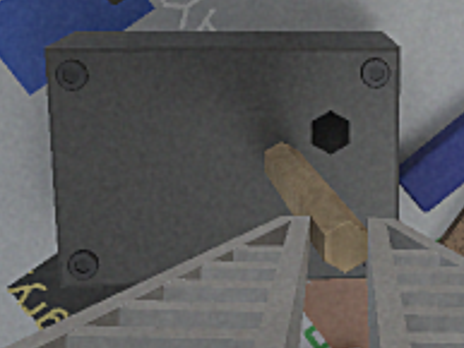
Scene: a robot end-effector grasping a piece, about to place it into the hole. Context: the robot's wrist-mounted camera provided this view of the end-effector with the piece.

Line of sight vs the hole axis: 11°
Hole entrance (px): (330, 132)
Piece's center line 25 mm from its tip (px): (300, 185)
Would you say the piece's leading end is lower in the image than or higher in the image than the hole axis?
Lower
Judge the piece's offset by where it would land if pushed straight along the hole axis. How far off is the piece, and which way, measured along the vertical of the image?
5 mm toward the bottom
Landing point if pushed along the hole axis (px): (281, 158)
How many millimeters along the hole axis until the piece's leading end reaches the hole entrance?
Unclear when looking along the axis: roughly 0 to 22 mm. A side view would settle it.
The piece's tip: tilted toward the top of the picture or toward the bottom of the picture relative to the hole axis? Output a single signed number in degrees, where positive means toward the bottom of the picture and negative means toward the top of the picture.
0
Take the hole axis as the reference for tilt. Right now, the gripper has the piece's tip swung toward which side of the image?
Left
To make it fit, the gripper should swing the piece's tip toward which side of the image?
Right
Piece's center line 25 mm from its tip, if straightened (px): (283, 186)
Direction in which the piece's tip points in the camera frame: [-0.26, -0.21, 0.94]
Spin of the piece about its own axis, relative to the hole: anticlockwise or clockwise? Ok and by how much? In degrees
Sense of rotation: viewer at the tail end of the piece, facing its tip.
2° clockwise
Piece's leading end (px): (281, 160)
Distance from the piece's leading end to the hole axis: 12 mm
